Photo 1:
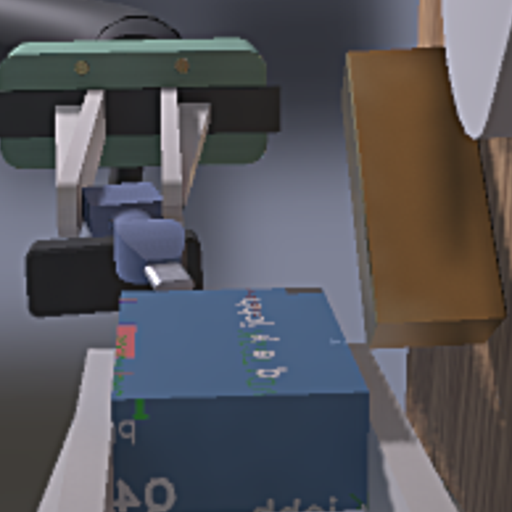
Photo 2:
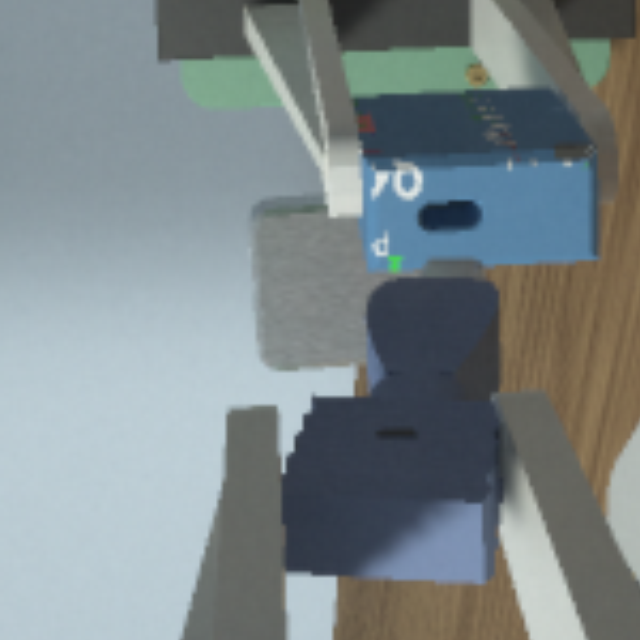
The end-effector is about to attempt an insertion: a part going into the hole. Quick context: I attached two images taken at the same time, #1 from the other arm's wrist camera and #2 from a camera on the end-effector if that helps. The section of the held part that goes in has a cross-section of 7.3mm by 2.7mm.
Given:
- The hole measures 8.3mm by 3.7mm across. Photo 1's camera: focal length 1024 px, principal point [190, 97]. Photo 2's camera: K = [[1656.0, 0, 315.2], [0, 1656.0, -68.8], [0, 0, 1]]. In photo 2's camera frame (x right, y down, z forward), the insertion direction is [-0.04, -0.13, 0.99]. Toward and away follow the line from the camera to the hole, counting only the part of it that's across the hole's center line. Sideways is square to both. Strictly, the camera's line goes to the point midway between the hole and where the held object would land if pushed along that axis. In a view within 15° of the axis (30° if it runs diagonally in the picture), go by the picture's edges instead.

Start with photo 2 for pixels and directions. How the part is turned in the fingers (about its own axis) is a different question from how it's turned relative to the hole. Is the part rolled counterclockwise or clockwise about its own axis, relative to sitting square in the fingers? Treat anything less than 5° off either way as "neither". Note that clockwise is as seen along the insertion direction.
neither

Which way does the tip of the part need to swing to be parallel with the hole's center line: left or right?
Left

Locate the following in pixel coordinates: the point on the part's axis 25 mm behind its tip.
[431, 351]

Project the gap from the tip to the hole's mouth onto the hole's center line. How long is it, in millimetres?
24.8 mm

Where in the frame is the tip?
[454, 268]

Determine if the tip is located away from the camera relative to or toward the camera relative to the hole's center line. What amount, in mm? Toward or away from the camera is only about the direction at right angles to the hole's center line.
Toward, 2.2 mm

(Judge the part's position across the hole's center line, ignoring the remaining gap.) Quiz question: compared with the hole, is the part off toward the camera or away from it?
Toward it

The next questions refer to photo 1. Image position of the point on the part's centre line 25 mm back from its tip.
[147, 245]

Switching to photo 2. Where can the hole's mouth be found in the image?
[450, 215]

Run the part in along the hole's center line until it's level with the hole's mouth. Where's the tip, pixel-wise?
[431, 205]

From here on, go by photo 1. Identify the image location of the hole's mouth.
[193, 333]

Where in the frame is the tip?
[174, 287]

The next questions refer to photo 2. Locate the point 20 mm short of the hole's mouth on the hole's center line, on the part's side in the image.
[470, 266]

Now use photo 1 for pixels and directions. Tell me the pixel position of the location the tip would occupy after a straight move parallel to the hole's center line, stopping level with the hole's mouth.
[177, 342]

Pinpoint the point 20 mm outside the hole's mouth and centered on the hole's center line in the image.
[189, 288]

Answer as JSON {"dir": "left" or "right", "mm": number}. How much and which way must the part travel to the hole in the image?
{"dir": "right", "mm": 2.6}
